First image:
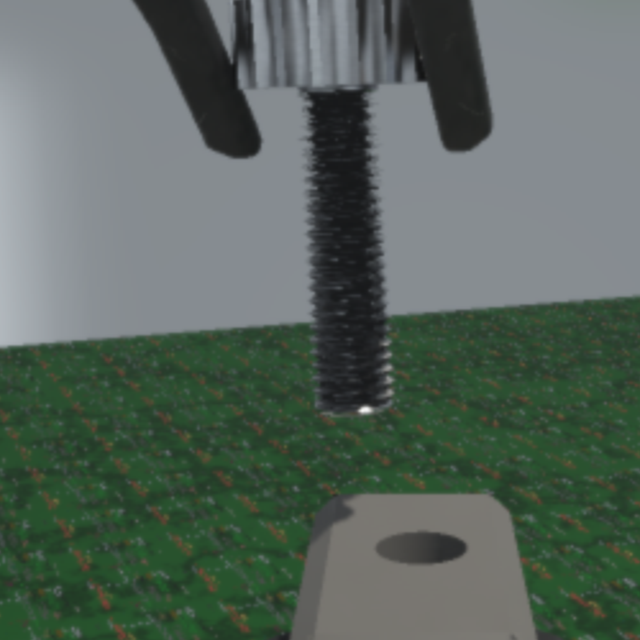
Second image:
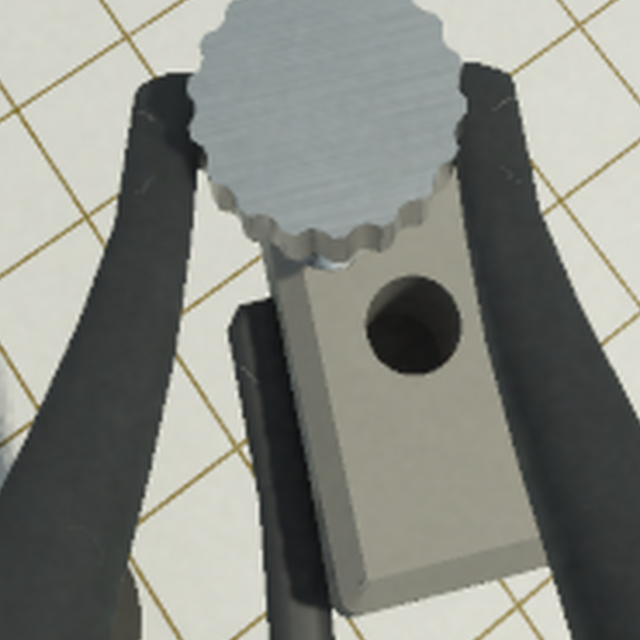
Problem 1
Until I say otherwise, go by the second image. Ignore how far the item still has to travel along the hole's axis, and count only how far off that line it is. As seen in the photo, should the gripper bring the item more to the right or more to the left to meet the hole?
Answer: It should bring it more to the right.
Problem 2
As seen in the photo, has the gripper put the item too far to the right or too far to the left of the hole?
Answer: It has put it too far to the left.
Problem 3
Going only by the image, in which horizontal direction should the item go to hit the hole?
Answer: Rightward
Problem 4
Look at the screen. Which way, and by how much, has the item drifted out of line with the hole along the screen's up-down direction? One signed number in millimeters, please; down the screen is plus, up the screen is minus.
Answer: -6.4 mm
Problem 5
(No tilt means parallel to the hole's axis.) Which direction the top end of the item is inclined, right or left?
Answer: It is inclined to the left.
